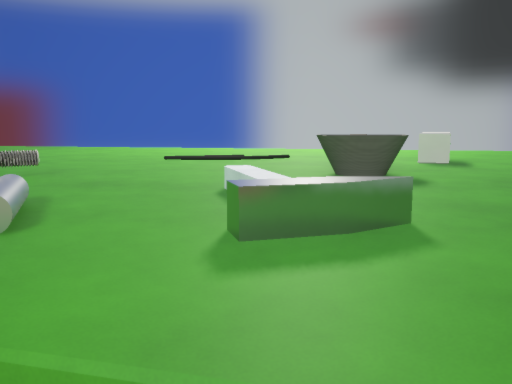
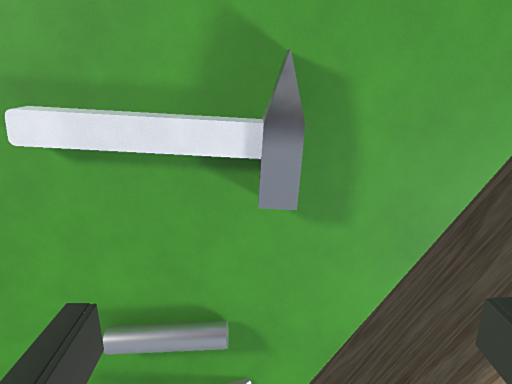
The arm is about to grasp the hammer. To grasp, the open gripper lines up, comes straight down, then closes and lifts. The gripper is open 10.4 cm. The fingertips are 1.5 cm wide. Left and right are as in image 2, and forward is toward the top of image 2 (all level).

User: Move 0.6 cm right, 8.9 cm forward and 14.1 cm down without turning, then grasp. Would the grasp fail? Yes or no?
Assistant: Yes

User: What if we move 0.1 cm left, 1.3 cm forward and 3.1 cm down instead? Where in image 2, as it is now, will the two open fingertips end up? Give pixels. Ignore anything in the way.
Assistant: [126, 234] and [431, 230]
